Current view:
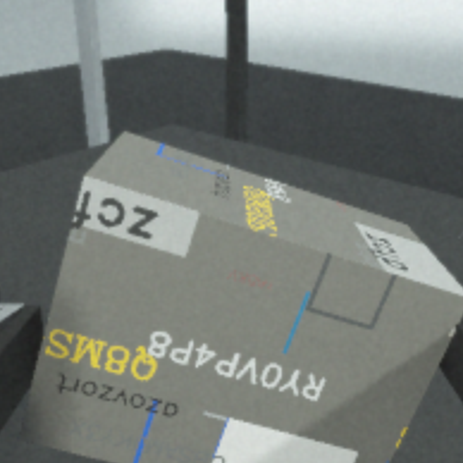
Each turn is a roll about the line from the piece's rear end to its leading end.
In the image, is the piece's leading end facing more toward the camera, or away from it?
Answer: away

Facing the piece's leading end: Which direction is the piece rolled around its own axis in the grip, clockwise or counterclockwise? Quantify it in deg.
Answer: 18° counterclockwise
